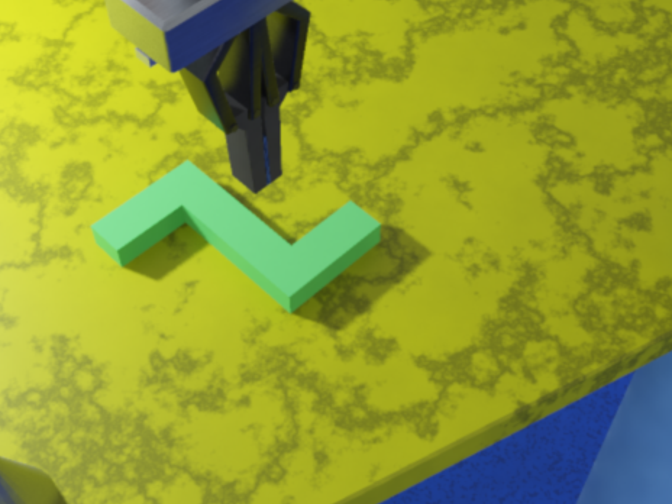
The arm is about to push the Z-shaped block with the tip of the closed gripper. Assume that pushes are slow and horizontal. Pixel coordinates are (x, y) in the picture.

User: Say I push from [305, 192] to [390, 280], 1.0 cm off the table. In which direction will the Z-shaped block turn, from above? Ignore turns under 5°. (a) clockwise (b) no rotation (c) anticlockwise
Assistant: a
